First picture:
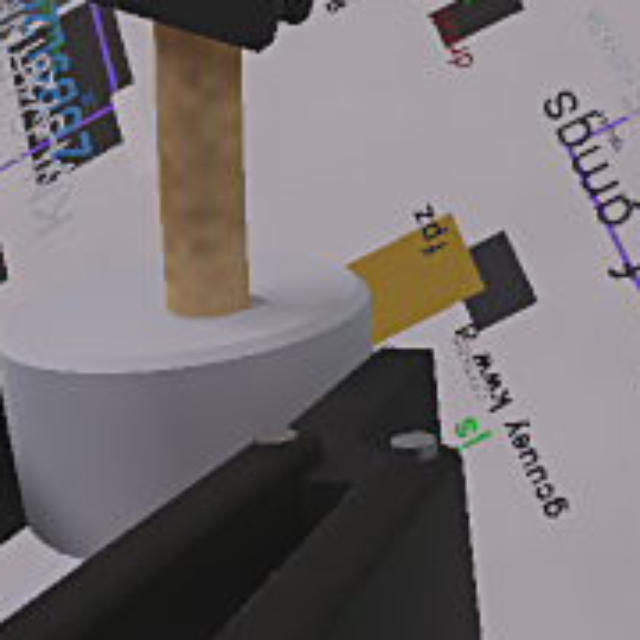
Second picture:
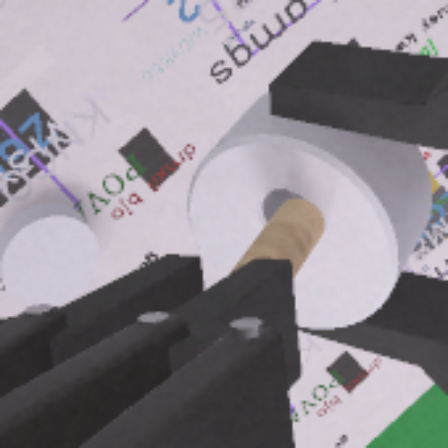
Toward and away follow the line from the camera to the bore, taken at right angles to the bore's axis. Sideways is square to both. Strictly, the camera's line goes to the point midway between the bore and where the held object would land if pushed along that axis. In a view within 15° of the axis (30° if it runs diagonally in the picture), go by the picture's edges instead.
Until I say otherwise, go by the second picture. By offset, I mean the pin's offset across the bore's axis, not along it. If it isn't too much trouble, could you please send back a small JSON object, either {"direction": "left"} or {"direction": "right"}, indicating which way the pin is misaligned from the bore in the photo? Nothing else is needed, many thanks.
{"direction": "right"}
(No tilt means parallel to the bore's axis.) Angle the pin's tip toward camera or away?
toward
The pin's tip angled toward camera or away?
away
